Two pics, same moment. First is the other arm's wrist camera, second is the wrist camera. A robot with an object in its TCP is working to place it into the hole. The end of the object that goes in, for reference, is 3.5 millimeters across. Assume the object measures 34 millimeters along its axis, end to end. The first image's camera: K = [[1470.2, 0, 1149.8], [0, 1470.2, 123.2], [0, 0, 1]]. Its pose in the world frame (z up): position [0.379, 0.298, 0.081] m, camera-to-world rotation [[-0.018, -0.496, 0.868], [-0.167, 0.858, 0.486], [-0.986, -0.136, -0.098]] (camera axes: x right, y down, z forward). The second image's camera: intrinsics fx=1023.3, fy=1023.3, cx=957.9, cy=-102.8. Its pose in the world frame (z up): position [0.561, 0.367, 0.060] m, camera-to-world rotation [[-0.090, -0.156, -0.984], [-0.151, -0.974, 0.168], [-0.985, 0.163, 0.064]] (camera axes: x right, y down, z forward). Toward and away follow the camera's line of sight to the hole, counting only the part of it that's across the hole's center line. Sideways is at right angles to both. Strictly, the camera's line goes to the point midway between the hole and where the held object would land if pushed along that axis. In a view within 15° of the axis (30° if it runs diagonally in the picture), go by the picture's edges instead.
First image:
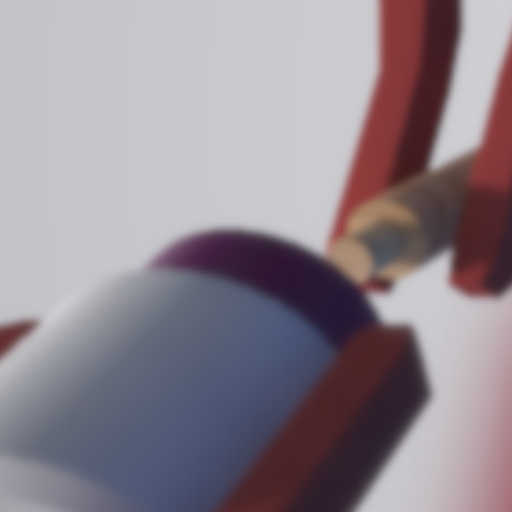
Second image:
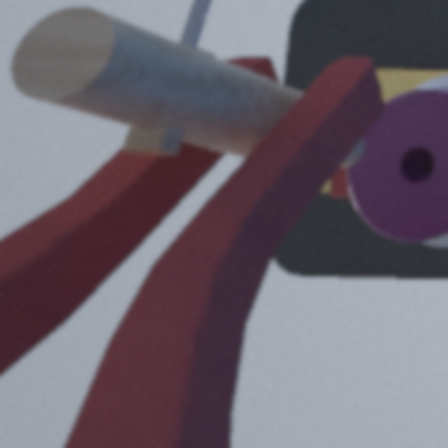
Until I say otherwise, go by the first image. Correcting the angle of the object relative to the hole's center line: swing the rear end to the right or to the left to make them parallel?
Left

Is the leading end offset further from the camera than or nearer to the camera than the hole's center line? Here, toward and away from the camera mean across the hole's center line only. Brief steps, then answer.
The first image: leading end at (350, 261), hole at (269, 325)
The second image: leading end at (346, 149), hole at (417, 165)
Let g be the gap along the axis, d the offset away from the first image's camera, and s the offset to the right in the first image
s ≈ 1.2 mm
In the first image it looks 6.5 mm out along the axis: 0.73 g - 0.68 d + 0.01 s = 6.5
In the second image it looks 5.8 mm out along the axis: 0.52 g + 0.49 d - 0.7 s = 5.8
Solving: g = 10.8 mm, d = 2.1 mm
Final answer: Further

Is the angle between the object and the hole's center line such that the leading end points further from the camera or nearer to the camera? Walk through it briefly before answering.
Leading end at (350, 261)
10 mm back along its center line: (424, 218)
If it were straight, that would be at (411, 188)
The difference has a component of 14.1 px further from the camera
At about 10.14 px/mm, that's 14.1 / 10.14 = 1.4 mm
Its rear end leans asin(1.4 / 10) = 8° that way, so its leading end points nearer to the camera
Final answer: Nearer
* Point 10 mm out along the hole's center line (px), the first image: (343, 240)
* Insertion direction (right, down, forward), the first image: [-0.01, 0.49, -0.87]
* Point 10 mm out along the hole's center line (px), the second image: (355, 174)
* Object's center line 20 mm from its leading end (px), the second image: (204, 100)
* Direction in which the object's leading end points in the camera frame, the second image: [0.00, 0.41, 0.91]
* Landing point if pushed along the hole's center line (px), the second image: (414, 141)
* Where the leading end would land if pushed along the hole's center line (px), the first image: (270, 354)
